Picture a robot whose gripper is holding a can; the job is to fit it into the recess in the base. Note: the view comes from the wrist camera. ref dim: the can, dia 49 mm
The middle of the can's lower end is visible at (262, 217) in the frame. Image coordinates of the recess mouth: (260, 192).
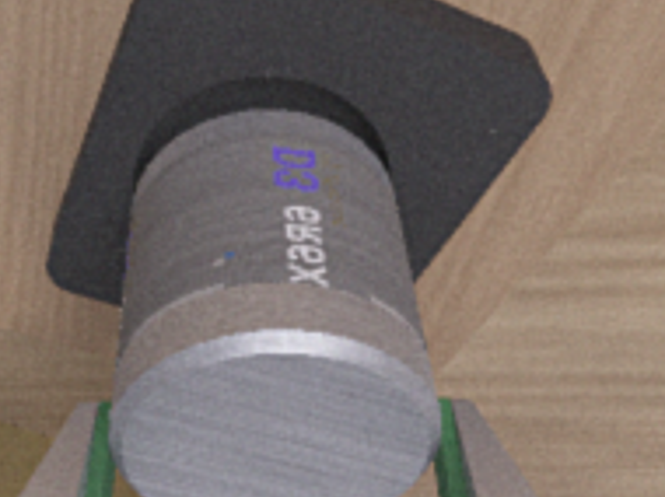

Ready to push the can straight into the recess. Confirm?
Yes. It's lined up and straight, so push it straight in.
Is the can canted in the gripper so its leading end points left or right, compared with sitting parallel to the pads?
Left
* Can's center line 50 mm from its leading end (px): (273, 427)
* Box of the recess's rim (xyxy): [133, 76, 389, 286]
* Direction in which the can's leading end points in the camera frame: [0.01, -0.74, 0.68]
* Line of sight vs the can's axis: 39 deg
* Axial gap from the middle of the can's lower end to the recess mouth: 8.1 mm
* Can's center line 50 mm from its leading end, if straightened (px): (273, 427)
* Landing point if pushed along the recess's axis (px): (260, 191)
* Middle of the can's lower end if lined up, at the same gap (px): (262, 219)
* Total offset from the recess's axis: 0.3 mm
